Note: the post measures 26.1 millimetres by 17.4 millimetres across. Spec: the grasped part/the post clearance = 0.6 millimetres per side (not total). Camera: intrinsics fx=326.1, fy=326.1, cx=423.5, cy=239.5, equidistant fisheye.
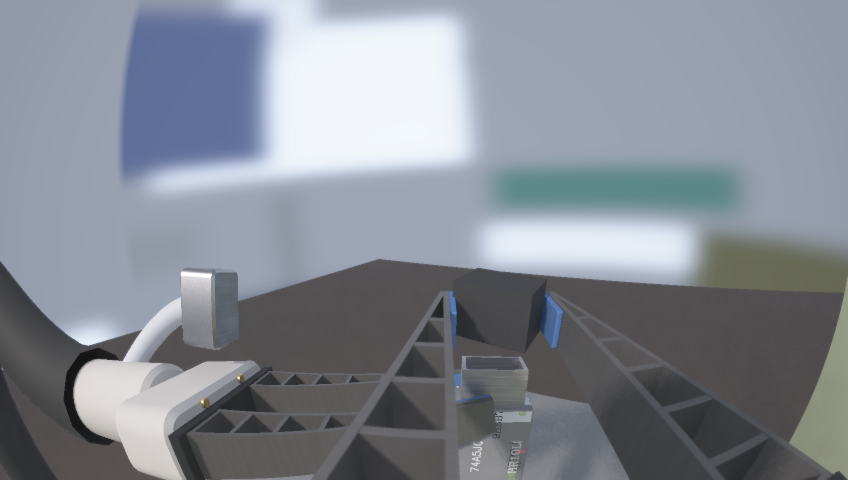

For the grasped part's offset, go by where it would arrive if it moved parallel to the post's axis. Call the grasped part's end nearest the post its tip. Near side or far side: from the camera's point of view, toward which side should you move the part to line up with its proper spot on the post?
Far side
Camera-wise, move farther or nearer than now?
Farther
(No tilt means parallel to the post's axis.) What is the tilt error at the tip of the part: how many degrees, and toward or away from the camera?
12.2° away from the camera
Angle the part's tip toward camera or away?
toward
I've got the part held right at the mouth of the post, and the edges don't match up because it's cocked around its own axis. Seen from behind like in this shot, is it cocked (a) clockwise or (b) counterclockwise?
a
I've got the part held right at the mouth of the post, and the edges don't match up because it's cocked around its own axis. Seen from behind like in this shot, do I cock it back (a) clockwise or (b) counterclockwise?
b
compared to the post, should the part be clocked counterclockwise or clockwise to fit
counterclockwise
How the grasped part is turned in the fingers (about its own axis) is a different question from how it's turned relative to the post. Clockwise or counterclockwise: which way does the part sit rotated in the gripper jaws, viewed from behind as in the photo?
Clockwise
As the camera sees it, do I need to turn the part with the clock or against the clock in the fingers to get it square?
against
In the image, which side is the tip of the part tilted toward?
Left
